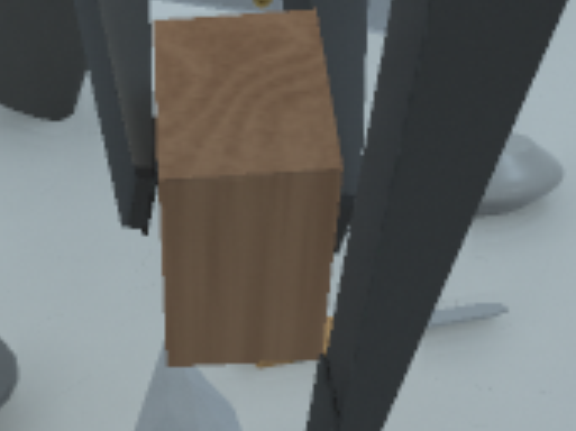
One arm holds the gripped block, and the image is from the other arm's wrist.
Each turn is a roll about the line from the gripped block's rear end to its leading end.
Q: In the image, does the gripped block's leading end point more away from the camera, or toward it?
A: toward
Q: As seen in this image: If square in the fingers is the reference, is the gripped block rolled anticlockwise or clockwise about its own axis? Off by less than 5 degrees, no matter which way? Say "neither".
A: anticlockwise
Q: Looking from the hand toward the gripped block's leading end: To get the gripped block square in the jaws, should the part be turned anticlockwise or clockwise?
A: anticlockwise
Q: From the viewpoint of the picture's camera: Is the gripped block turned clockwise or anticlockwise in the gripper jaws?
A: anticlockwise
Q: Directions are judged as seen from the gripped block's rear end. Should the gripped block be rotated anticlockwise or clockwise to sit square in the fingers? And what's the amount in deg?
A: anticlockwise, 13 degrees
